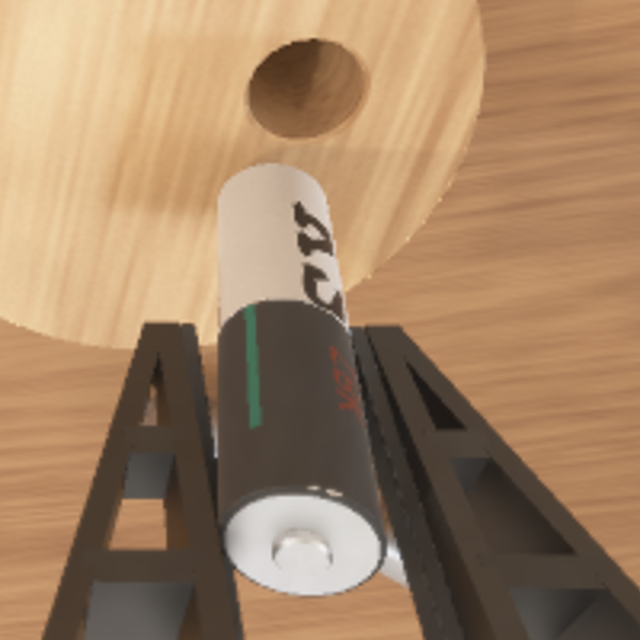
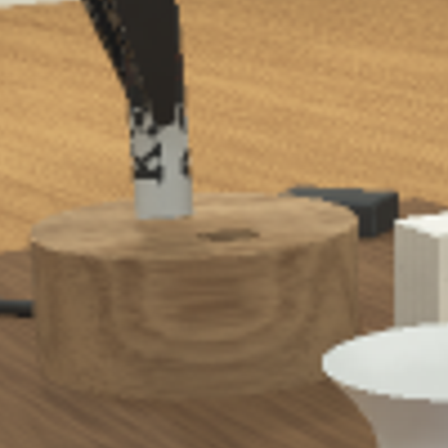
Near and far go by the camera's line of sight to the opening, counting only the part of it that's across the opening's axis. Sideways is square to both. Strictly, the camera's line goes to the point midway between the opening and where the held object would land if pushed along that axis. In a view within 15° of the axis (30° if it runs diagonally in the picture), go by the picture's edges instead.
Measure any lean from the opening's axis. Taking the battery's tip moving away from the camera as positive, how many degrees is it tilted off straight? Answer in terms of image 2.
-10°

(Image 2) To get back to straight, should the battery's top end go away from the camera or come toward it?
Toward

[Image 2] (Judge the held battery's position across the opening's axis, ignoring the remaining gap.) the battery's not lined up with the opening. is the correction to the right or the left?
to the right

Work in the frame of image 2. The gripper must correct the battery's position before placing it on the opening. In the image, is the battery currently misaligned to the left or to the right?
To the left
